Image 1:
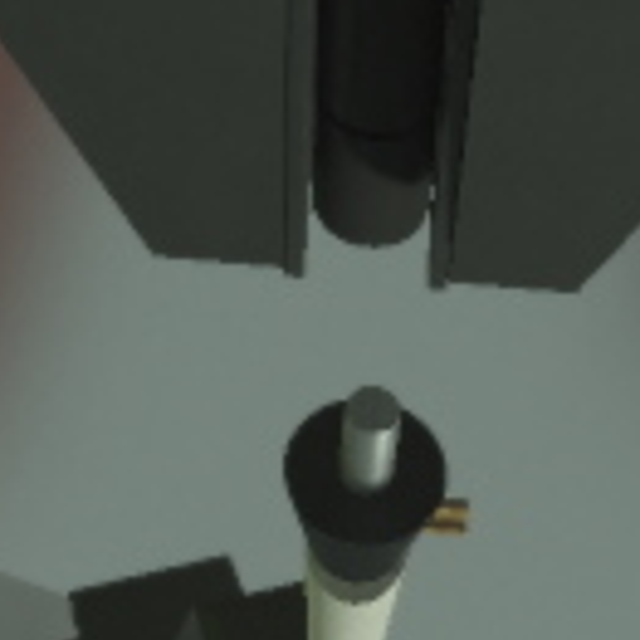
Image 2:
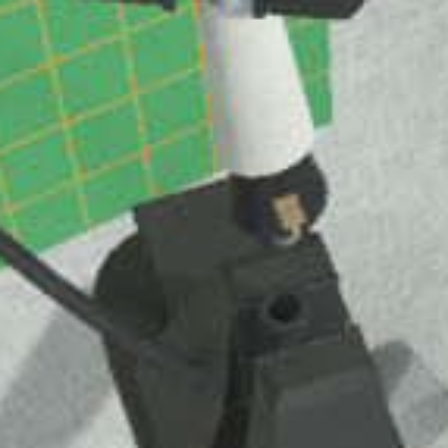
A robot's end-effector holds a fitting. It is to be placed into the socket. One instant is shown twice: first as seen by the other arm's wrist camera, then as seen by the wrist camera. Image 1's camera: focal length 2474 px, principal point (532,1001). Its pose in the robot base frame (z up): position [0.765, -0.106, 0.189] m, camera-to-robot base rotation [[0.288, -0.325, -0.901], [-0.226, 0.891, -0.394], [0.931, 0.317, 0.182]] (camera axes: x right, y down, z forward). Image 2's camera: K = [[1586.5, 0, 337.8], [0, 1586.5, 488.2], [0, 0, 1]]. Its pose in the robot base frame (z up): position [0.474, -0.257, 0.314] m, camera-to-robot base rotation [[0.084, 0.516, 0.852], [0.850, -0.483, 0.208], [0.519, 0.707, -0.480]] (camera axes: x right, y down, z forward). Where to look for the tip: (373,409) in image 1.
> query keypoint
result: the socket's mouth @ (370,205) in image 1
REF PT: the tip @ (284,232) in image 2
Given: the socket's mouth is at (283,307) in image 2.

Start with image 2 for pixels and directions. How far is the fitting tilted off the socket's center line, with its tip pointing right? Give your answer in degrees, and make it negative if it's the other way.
5
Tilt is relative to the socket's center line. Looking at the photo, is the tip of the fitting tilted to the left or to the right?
To the right.
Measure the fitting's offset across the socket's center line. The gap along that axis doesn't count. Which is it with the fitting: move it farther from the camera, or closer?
Move it farther from the camera, 1.0 mm.
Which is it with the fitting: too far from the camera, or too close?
Too close to the camera, 1.0 mm.
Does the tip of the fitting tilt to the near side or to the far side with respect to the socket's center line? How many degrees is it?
0°
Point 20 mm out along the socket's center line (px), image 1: (358,401)
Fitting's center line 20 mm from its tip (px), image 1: (356,544)
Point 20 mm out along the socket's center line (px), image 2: (281,228)
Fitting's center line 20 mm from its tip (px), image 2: (264,138)
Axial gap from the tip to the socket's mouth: 20.7 mm
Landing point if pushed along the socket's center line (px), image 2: (286,313)
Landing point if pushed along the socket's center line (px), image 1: (387,207)
